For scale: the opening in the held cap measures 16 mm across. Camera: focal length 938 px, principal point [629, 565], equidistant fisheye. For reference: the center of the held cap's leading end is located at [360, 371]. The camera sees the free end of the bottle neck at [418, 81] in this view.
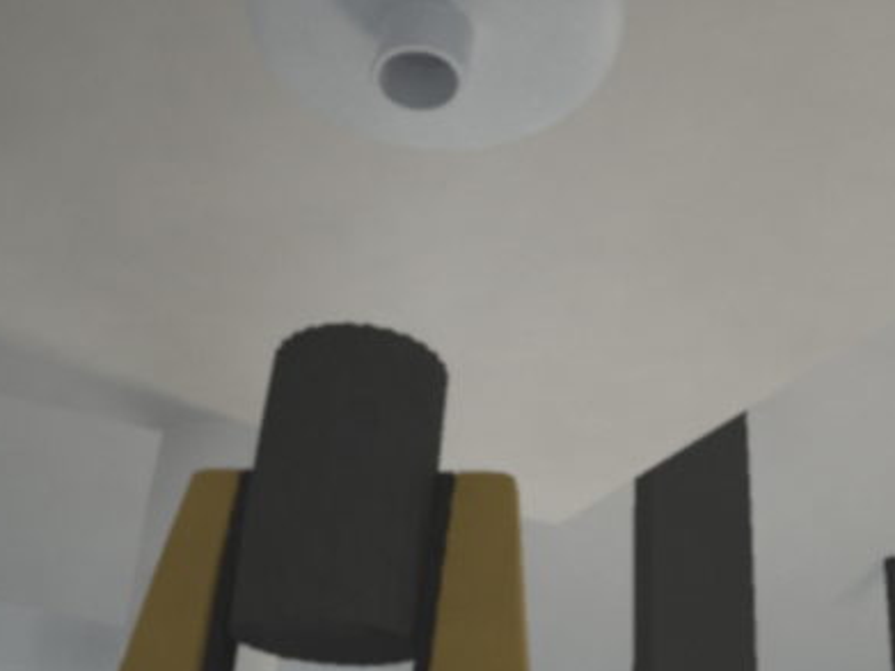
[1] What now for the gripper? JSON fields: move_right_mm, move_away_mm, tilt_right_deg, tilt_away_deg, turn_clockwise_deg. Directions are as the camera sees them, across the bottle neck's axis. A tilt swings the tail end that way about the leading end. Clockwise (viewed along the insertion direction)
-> {"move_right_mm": 0.2, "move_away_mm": 0.6, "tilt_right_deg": 0, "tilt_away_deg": 0, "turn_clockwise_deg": 0}
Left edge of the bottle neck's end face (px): [369, 73]
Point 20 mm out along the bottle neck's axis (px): [396, 182]
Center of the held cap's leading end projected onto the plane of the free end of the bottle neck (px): [417, 78]
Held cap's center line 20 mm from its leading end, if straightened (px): [337, 537]
